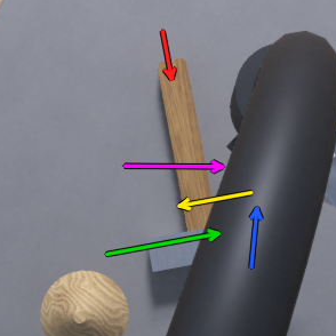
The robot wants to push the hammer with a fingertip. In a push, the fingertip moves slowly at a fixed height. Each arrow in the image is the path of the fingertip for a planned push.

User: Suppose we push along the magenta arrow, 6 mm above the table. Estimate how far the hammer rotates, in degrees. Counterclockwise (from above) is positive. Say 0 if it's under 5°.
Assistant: -36
